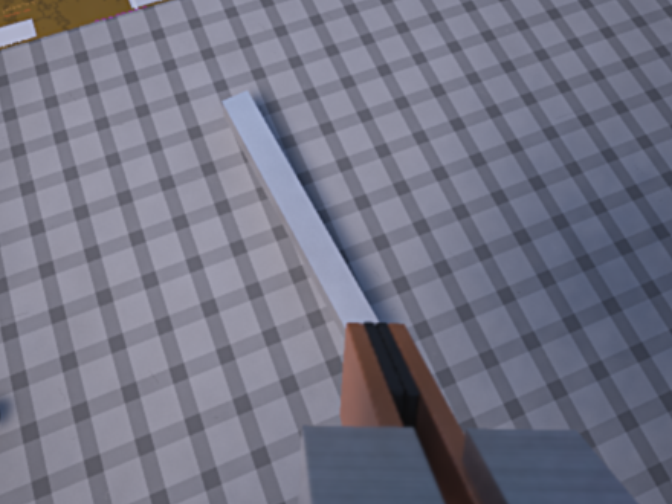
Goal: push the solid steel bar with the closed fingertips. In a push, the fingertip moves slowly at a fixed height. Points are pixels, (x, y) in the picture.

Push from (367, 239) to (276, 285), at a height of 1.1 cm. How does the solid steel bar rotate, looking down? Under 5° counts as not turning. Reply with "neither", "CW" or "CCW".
CW
